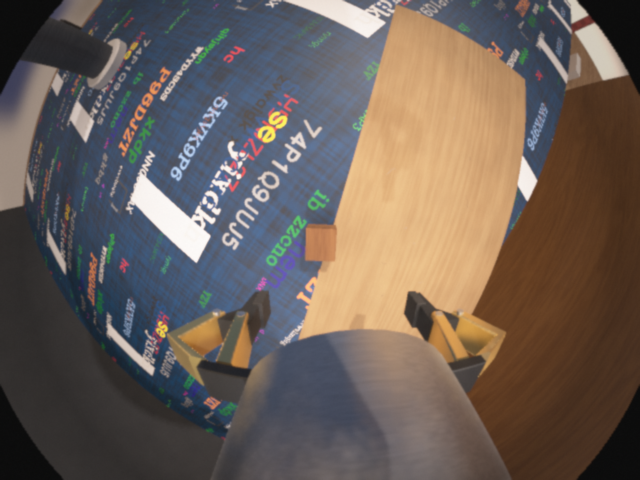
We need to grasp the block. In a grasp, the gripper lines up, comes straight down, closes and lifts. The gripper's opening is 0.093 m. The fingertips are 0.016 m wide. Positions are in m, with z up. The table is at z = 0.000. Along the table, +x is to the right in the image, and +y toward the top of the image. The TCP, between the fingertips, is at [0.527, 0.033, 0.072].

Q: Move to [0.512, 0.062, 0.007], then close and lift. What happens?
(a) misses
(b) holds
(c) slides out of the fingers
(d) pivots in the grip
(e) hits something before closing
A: b

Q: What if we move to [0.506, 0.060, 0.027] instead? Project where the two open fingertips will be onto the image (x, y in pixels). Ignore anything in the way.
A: [256, 247] and [367, 249]

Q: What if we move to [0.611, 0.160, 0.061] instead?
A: [395, 113] and [498, 137]

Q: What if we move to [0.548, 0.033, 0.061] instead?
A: [302, 295] and [425, 293]

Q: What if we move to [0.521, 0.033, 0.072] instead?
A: [260, 301] and [396, 303]
